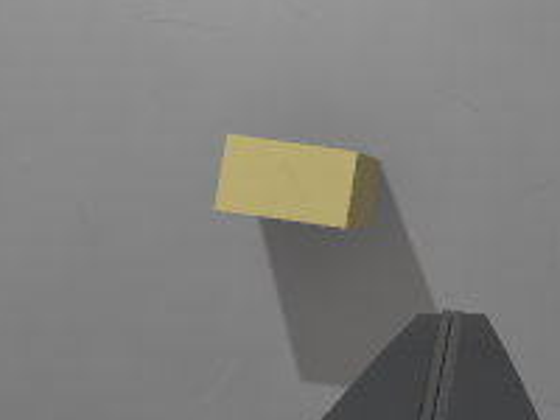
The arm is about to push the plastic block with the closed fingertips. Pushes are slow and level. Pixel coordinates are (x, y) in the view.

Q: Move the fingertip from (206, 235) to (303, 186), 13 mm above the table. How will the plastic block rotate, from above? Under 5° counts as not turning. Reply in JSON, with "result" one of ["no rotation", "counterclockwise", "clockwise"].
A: {"result": "clockwise"}
